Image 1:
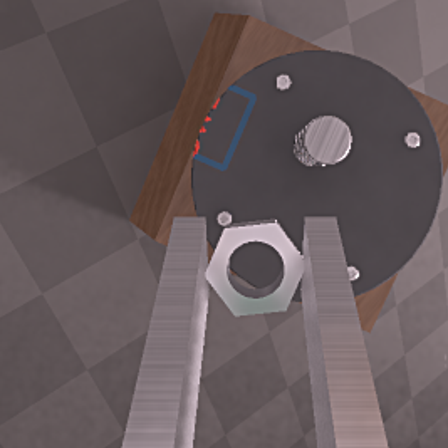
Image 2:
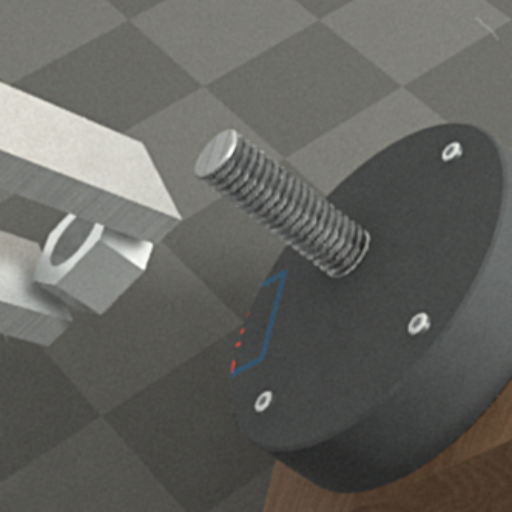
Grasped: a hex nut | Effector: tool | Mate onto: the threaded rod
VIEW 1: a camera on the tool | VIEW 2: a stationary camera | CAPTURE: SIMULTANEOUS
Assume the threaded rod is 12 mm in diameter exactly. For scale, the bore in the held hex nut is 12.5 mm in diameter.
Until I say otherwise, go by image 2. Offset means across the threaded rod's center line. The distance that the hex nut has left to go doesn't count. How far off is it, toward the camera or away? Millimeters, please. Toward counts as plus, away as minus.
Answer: +19.2 mm

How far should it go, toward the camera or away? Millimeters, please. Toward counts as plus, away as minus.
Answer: -19.2 mm

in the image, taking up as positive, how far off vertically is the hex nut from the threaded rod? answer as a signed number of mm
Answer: -27.2 mm

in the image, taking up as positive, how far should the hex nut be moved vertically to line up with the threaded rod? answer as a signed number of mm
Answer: +27.2 mm
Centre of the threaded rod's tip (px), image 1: [327, 139]
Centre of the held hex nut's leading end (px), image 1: [255, 262]
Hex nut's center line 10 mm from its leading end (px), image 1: [255, 269]
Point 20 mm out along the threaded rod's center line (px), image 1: [339, 134]
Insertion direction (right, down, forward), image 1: [0.00, -0.11, 0.99]
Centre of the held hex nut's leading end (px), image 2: [119, 267]
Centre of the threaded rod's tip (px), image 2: [214, 152]
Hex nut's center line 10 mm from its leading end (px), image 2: [74, 237]
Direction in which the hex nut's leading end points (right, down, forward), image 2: [0.63, 0.58, 0.52]
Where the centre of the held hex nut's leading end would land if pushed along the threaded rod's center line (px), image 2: [155, 292]
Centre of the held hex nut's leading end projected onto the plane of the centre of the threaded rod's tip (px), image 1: [255, 257]

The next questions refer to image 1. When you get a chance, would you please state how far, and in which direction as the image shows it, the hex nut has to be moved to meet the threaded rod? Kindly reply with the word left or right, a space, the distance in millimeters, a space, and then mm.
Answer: right 17.3 mm
